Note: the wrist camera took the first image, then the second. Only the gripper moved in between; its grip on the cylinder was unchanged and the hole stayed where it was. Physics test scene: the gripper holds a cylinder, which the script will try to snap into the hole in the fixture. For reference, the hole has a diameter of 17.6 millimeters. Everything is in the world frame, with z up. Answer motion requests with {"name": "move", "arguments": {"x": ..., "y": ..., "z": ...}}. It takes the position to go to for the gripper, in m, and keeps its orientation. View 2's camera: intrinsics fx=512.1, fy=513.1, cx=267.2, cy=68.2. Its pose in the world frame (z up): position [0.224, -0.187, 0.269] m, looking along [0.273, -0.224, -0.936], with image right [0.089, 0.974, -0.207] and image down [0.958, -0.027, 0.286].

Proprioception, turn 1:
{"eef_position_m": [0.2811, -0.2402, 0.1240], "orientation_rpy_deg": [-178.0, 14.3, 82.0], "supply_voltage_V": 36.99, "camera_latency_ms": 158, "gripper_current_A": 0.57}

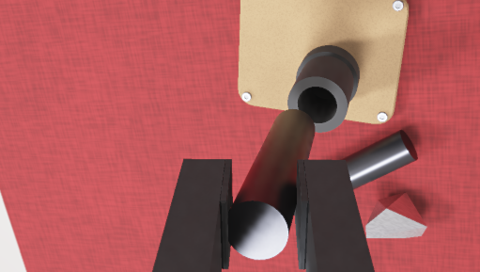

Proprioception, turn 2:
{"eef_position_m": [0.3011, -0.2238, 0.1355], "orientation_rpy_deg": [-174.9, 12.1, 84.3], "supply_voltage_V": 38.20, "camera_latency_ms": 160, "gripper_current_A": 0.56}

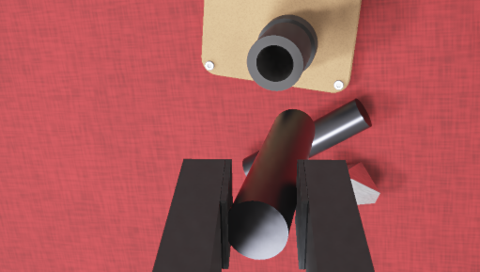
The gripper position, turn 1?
[0.2811, -0.2402, 0.1240]
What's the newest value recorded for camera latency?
160 ms
